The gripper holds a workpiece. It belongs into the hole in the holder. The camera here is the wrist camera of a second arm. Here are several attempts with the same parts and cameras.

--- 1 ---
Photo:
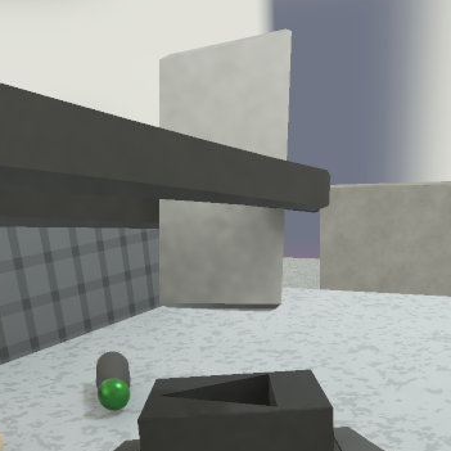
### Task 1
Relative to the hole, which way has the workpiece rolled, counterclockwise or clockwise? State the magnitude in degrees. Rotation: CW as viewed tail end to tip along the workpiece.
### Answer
clockwise, 0.4 deg
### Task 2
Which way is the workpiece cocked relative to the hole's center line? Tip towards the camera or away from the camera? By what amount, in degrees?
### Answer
towards, 8.5 deg
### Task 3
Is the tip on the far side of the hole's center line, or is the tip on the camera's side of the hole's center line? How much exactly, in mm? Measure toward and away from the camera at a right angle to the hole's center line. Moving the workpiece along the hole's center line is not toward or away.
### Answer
far side, 1.1 mm
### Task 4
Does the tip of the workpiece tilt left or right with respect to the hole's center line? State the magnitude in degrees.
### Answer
left, 4.9 deg
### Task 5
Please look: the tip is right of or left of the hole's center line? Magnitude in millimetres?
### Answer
right, 2.2 mm
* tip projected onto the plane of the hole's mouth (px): (241, 389)

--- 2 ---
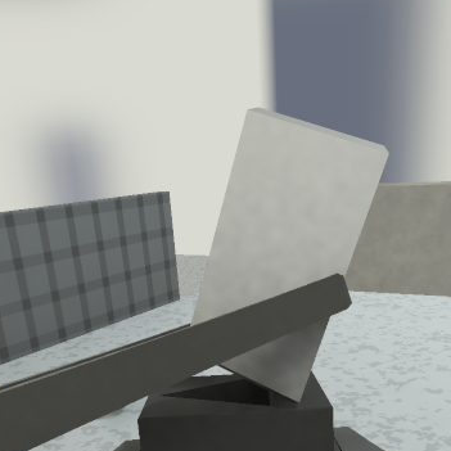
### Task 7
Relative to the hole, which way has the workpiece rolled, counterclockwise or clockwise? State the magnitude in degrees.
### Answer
clockwise, 1.0 deg
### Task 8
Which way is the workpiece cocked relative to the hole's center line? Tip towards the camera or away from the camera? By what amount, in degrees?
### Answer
away, 6.8 deg
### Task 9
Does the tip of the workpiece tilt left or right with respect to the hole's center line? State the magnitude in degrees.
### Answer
left, 19.6 deg
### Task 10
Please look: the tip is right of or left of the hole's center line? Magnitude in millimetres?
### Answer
right, 6.7 mm
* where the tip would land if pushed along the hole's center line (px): (258, 389)

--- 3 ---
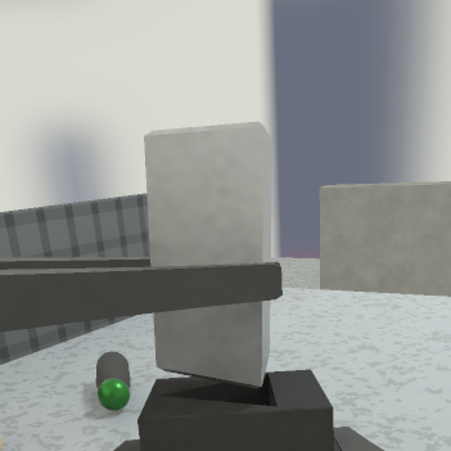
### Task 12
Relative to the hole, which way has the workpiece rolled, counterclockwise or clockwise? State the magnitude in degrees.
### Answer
clockwise, 6.9 deg
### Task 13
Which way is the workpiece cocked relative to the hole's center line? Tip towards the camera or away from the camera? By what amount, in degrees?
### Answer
away, 1.7 deg
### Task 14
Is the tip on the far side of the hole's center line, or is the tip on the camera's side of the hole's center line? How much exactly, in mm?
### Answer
far side, 4.2 mm
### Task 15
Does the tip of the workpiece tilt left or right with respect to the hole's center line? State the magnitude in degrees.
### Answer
left, 3.1 deg
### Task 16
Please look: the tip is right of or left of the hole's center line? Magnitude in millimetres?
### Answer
left, 1.2 mm
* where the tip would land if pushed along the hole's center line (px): (230, 387)

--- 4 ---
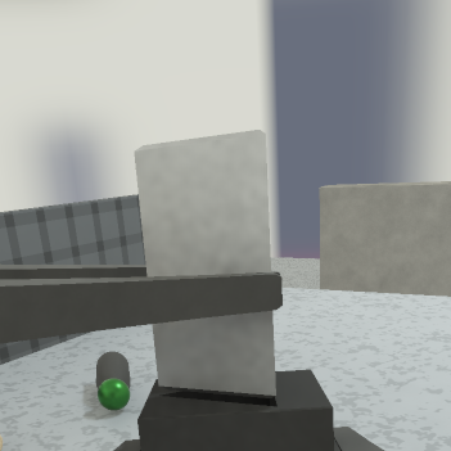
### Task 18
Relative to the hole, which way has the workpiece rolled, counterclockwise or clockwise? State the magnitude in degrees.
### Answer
0.0 deg
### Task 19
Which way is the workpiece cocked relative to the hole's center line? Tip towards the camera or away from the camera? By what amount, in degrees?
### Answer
0.0 deg
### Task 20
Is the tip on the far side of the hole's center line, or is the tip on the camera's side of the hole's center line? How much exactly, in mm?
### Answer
0.0 mm
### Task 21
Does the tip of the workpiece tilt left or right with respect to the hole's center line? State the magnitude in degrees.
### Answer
0.0 deg
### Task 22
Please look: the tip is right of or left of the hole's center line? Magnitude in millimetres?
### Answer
0.0 mm
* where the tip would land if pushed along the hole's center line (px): (234, 391)

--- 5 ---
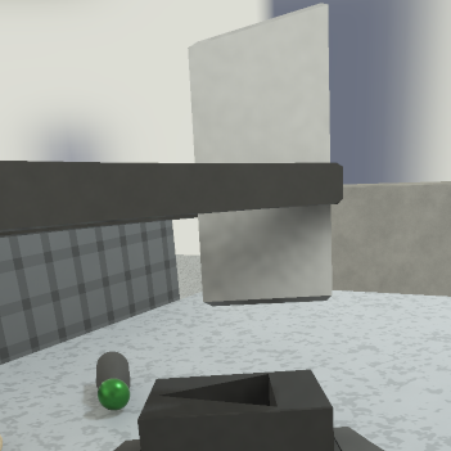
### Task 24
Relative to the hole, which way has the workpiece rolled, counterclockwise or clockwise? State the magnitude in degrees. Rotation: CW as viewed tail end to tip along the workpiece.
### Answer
clockwise, 2.2 deg
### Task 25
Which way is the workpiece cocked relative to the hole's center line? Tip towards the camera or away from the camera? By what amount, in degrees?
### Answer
towards, 6.9 deg
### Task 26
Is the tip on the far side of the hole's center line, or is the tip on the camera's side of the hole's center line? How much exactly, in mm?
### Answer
camera's side, 4.2 mm
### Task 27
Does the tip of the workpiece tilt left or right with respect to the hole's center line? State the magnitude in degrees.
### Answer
left, 0.4 deg
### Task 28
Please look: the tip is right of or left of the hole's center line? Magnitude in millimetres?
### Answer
right, 14.5 mm
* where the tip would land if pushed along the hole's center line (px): (286, 392)
